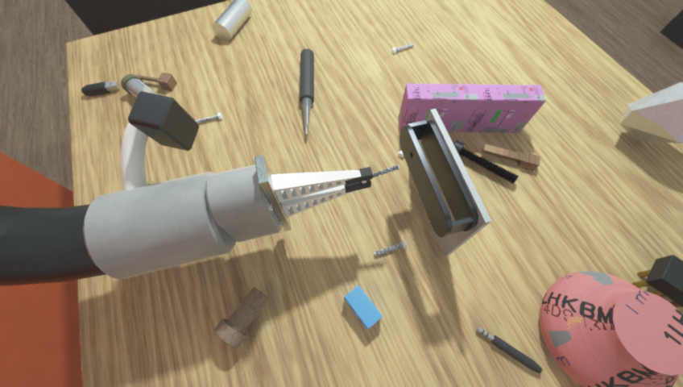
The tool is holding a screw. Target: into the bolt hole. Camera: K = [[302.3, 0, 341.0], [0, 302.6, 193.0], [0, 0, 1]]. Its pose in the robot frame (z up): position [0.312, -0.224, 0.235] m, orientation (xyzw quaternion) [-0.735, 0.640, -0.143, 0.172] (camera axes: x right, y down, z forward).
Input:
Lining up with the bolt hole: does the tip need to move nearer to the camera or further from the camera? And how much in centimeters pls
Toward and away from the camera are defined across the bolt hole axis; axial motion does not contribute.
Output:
Further, 0.3 cm

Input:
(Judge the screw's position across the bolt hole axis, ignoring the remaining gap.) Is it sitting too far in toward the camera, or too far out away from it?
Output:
Too far in toward the camera

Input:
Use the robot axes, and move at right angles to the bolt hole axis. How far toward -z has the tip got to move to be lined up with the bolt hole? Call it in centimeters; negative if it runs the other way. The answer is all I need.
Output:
0.0

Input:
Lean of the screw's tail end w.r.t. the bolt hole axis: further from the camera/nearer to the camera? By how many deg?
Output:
Further, 9 deg

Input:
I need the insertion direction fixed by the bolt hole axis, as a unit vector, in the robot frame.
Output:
[0.38, -0.93, 0.00]

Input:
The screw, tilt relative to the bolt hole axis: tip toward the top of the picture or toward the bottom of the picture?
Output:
Up

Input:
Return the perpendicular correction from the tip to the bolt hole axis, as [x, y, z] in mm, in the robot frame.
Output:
[7.1, 2.9, 0.2]

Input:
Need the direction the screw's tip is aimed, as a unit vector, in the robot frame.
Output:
[0.39, -0.90, 0.19]

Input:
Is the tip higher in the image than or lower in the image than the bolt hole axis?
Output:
Lower

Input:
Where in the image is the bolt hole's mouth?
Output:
[411, 154]

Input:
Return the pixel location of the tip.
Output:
[398, 166]

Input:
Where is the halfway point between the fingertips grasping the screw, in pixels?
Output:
[370, 177]

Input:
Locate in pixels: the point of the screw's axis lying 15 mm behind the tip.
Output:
[379, 173]

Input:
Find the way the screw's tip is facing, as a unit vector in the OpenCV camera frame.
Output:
[0.94, -0.32, -0.07]

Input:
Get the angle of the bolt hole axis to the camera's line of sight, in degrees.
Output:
70 deg

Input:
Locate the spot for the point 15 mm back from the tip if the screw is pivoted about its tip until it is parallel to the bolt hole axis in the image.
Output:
[379, 171]

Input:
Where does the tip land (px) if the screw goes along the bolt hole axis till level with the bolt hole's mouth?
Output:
[414, 163]

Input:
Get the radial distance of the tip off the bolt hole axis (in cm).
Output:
0.8 cm
